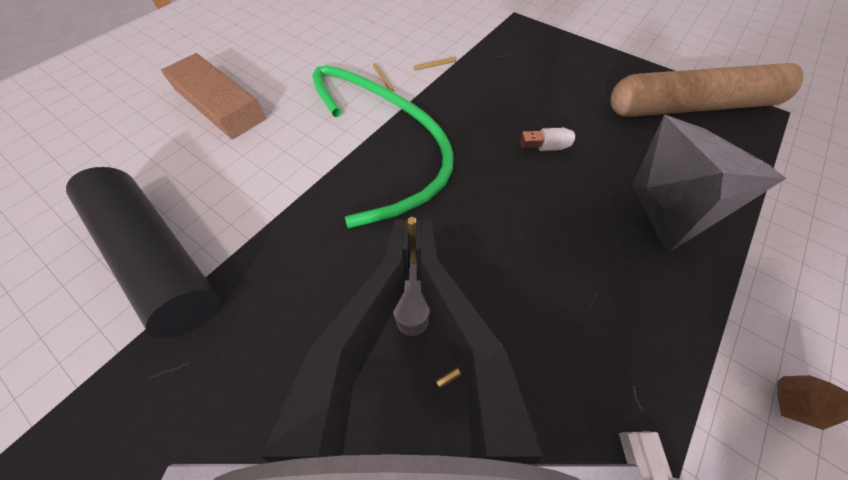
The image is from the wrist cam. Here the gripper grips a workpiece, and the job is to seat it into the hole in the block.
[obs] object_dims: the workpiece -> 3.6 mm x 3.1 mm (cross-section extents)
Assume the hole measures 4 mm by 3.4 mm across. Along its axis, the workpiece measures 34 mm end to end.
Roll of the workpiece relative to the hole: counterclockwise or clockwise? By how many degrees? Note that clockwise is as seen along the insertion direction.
Can't tell exactly from this view: probably between 30 deg clockwise and 5 deg counterclockwise. I'd look again from closer, or from another side.
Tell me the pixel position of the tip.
(414,260)
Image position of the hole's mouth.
(414,260)
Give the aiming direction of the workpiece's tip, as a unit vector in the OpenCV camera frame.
[0.00, 0.47, 0.88]
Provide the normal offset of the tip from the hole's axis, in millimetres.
0.1 mm
